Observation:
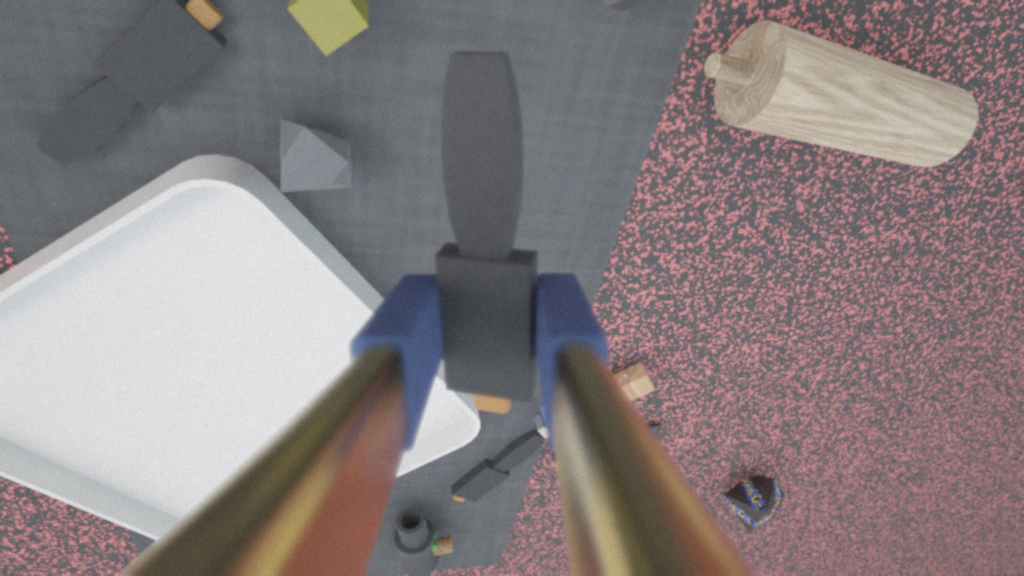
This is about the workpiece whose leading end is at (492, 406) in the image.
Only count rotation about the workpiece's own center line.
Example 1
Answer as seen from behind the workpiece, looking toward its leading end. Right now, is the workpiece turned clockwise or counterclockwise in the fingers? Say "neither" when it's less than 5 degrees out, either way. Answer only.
clockwise

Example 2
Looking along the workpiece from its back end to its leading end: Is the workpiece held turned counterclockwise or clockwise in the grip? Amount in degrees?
14 degrees clockwise

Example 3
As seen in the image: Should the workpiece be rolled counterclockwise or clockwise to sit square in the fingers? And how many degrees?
14 degrees counterclockwise
